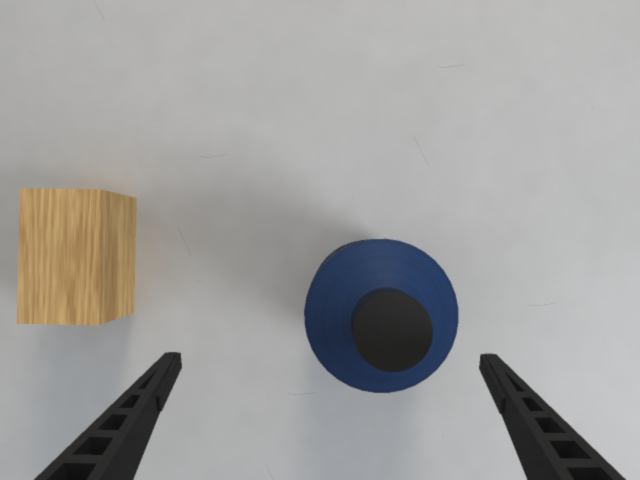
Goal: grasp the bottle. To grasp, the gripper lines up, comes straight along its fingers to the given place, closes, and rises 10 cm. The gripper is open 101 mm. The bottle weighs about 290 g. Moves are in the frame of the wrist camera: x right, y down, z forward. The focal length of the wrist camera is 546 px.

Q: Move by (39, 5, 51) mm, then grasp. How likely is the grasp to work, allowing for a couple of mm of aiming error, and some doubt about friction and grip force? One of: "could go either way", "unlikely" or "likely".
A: could go either way

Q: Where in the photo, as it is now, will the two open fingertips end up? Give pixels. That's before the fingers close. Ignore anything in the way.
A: (301, 344) and (536, 346)

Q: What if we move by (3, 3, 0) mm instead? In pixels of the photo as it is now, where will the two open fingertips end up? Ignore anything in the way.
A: (189, 369) and (487, 370)

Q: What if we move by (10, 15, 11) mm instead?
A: (217, 395) and (498, 396)

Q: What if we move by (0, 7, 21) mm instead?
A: (195, 366) and (462, 368)

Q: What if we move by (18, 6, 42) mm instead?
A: (249, 351) and (492, 353)

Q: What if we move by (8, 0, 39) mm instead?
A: (224, 338) and (470, 340)

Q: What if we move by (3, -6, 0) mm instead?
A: (190, 342) and (488, 343)

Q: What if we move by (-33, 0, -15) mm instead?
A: (64, 370) and (387, 372)
